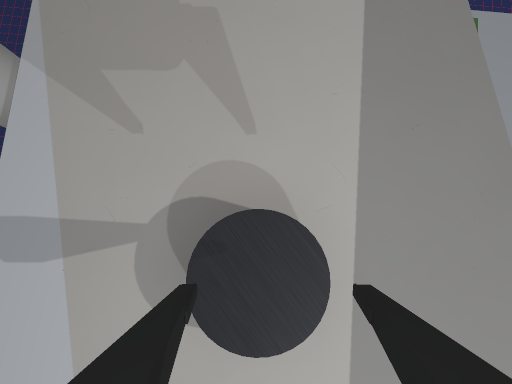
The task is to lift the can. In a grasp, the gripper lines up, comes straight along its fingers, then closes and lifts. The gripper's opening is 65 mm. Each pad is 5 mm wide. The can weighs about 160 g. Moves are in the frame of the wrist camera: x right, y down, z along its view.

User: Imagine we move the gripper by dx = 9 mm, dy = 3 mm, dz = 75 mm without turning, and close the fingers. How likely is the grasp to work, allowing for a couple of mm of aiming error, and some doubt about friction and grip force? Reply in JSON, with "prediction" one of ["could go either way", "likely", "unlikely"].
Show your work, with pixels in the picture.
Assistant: Open fingertips: (233, 257) and (330, 257)
Their height above the table: 12 mm
Way in: a finger hits the can at (230, 278).
Answer: {"prediction": "unlikely"}

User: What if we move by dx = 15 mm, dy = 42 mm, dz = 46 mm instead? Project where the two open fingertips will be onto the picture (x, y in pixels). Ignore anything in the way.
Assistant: (239, 337) and (352, 336)

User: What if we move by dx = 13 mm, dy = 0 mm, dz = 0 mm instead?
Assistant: (228, 288) and (383, 288)

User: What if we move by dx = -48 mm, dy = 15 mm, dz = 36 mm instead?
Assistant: (121, 295) and (242, 295)

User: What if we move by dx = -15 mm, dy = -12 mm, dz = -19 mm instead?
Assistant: (144, 272) and (328, 273)

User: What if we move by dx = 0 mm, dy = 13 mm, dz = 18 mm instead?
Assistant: (204, 303) and (340, 303)

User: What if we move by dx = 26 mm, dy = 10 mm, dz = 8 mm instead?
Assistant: (260, 305) and (406, 305)

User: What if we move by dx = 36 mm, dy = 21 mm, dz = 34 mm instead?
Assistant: (278, 306) and (399, 306)
